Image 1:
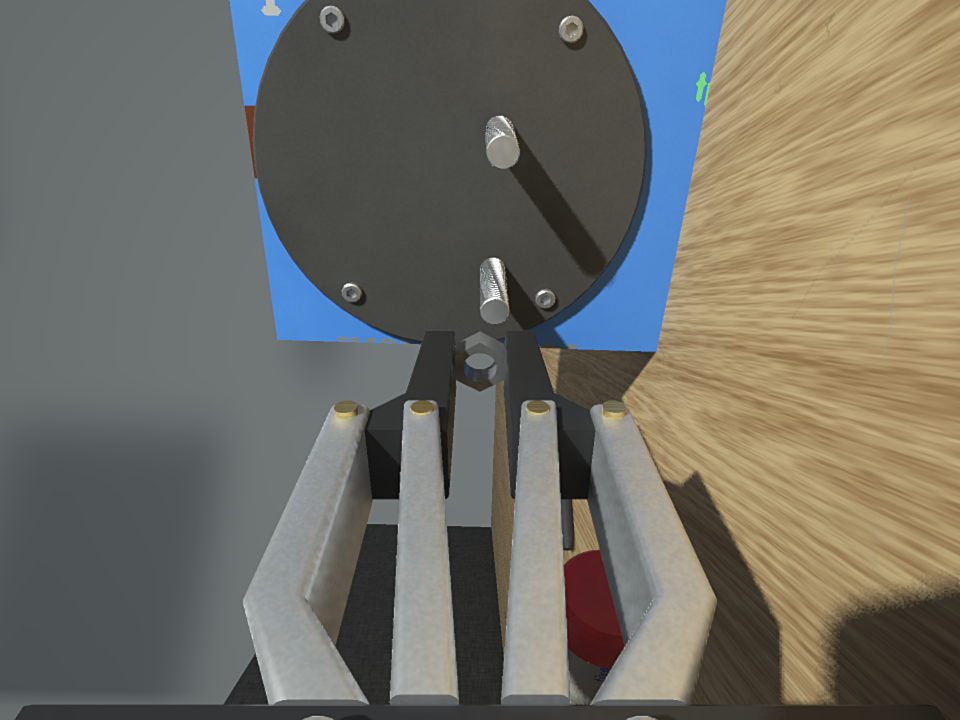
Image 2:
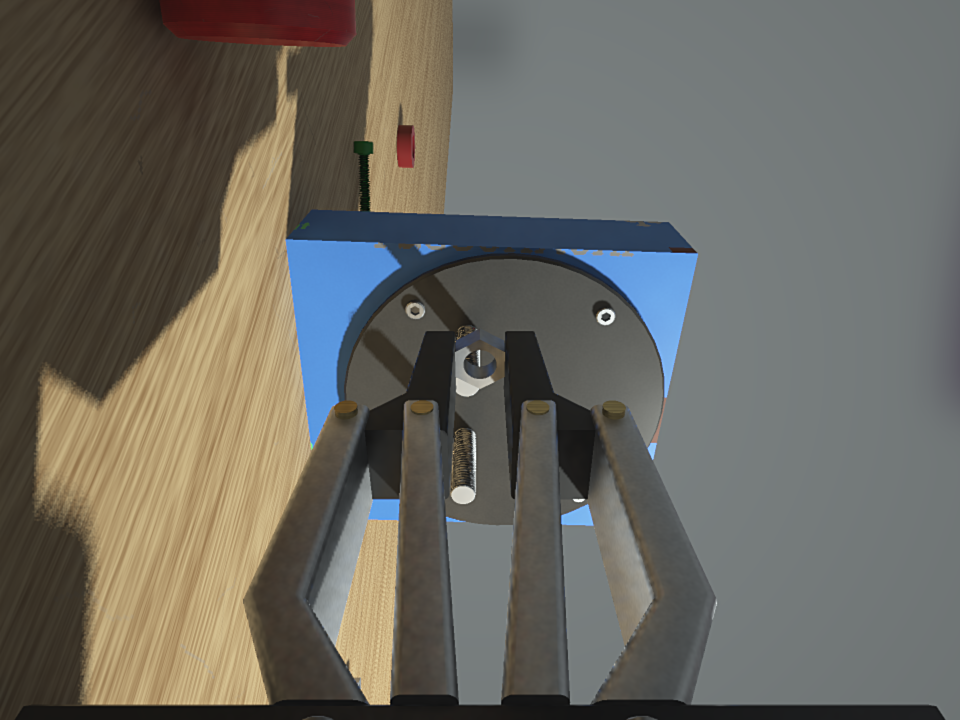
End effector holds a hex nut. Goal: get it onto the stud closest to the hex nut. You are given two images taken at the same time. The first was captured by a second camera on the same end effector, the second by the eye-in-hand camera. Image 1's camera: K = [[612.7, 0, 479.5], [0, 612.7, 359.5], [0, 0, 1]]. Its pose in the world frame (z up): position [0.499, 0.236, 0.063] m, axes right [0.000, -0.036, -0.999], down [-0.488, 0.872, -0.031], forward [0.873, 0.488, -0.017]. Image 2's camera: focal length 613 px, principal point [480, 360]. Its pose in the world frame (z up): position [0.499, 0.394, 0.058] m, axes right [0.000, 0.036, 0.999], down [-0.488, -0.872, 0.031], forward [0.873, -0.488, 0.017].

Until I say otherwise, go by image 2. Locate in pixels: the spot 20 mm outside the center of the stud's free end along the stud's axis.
[464, 426]

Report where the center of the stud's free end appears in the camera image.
[466, 385]

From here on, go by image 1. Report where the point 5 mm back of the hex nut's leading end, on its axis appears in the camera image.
[479, 364]

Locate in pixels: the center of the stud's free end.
[494, 311]

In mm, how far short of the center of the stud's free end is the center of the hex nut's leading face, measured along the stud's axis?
2.3 mm

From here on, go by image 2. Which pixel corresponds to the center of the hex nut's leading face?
[480, 352]

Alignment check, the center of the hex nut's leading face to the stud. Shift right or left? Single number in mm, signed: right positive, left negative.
-3.6

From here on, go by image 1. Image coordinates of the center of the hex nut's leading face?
[479, 355]

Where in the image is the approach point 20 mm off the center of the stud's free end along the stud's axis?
[496, 347]

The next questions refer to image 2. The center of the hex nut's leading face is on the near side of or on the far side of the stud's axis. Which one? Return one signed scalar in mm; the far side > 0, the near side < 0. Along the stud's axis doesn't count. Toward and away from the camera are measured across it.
-11.9

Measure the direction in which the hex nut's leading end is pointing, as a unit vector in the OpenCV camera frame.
[0.00, -0.49, 0.87]

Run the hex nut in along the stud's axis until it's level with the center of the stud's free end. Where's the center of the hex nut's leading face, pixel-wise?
[480, 348]

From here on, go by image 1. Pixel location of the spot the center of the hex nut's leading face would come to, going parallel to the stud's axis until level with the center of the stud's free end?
[479, 351]

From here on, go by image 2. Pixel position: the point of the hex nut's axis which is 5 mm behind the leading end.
[480, 361]
